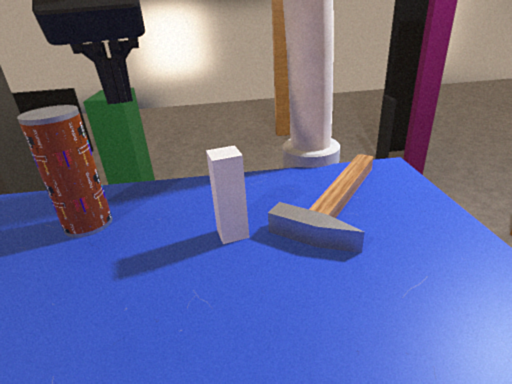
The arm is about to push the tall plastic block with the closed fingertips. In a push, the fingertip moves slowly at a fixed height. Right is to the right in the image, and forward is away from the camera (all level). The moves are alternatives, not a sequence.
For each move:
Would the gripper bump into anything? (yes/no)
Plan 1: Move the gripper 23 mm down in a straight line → no
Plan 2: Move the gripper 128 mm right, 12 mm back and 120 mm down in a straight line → yes
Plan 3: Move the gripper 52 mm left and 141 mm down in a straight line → yes
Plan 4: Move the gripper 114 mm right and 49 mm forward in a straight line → no
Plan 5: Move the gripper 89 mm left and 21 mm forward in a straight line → no
